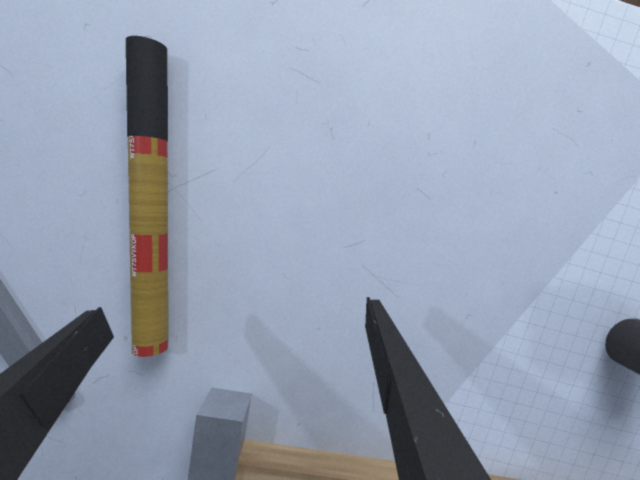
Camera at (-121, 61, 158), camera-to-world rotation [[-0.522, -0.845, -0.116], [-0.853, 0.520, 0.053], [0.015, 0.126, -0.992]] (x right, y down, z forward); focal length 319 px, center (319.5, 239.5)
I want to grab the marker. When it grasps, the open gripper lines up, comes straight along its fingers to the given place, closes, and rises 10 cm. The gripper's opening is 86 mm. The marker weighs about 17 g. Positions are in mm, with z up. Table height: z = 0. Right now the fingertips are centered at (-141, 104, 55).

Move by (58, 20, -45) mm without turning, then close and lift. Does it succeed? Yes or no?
Yes
